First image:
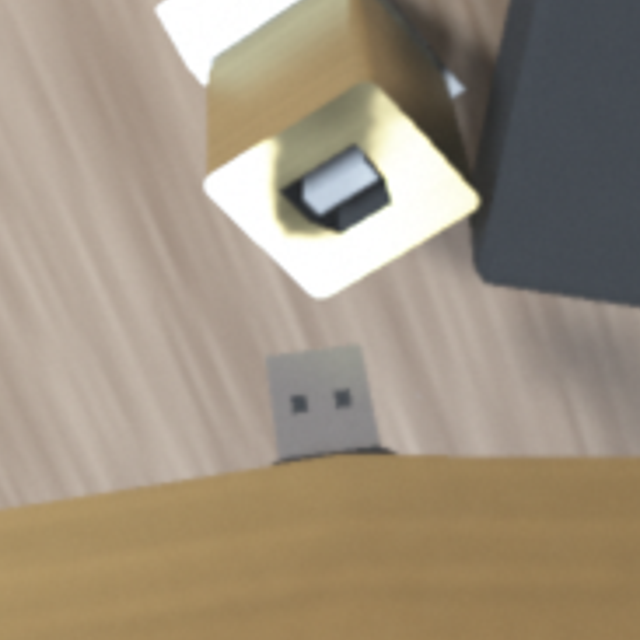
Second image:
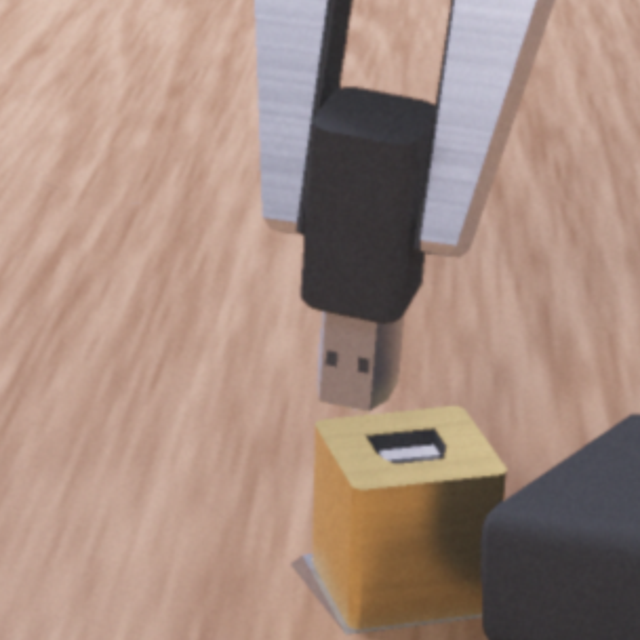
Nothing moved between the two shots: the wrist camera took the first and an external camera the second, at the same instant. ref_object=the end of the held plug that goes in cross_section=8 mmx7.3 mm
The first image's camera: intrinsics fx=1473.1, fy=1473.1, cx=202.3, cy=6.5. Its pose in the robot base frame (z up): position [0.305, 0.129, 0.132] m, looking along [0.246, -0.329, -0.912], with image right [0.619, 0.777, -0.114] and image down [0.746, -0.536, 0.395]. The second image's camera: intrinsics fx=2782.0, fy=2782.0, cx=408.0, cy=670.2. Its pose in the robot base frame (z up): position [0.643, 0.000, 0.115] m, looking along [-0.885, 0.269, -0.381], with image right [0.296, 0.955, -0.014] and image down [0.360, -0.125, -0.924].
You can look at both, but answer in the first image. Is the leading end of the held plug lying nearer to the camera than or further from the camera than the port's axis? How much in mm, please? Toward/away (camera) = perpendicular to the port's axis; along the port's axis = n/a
Further, 11 mm

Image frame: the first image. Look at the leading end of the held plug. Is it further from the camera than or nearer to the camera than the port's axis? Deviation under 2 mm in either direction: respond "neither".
Further

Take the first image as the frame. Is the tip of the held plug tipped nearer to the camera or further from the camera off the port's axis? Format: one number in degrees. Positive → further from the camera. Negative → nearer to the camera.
-3.8

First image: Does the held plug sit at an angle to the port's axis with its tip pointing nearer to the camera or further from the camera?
Nearer

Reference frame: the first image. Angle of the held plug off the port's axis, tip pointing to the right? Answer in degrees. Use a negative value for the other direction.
-3.5

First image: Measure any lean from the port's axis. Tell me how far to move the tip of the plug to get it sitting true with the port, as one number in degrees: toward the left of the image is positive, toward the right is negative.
-3.5°

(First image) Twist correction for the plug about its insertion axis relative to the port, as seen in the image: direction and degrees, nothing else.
counterclockwise 32.4°

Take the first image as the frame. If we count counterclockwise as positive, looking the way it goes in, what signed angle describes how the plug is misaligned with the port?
-32.4°

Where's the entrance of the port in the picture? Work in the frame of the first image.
(342, 193)

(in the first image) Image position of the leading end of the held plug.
(315, 377)

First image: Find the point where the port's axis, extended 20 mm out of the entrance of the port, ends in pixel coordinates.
(362, 359)

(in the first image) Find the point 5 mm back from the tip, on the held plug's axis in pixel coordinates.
(323, 424)

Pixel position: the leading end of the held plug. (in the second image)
(353, 392)

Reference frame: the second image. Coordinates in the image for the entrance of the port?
(409, 446)

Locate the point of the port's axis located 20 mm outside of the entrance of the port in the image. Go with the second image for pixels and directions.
(416, 282)

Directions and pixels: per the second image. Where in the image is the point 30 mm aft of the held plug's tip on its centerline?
(373, 137)

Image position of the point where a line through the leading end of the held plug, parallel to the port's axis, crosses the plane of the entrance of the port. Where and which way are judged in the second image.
(351, 482)

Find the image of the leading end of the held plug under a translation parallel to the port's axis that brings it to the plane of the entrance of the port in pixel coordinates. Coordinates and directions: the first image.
(308, 288)
